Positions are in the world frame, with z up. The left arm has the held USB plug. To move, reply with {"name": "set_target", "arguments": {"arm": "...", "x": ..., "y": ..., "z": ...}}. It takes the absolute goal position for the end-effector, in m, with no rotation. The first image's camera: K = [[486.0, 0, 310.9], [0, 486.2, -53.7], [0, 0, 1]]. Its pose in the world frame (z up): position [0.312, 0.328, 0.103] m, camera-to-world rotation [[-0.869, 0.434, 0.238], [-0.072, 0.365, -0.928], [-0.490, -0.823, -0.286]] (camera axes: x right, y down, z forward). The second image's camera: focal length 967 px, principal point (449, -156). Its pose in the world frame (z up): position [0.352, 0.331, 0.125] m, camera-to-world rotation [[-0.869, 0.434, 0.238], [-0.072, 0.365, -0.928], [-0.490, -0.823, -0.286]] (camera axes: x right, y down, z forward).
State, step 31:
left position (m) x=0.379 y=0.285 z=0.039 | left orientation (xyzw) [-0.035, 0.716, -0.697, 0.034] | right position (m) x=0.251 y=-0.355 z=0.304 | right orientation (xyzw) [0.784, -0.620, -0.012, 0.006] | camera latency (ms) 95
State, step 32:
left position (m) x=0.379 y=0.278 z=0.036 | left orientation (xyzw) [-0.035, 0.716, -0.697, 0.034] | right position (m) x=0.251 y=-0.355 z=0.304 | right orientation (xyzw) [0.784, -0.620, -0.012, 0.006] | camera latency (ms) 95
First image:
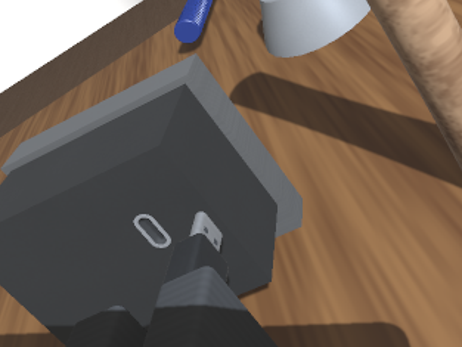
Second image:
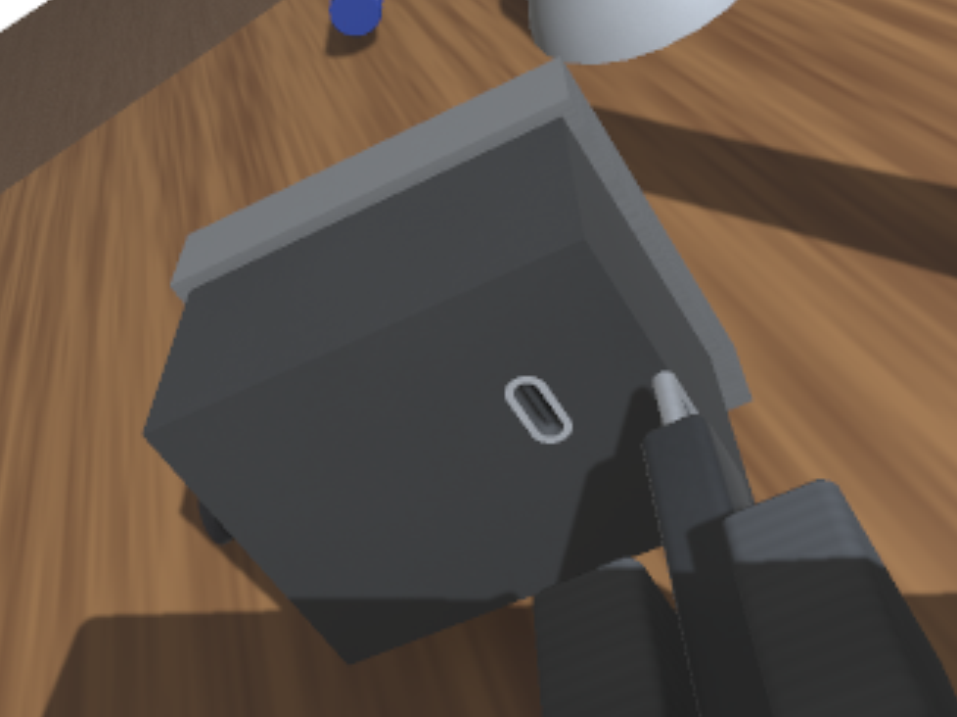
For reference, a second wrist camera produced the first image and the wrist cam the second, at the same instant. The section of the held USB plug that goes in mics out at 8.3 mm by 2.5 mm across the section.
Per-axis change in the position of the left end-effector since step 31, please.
x=0.000 y=-0.007 z=-0.003

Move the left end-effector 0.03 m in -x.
{"name": "set_target", "arguments": {"arm": "left", "x": 0.349, "y": 0.278, "z": 0.036}}
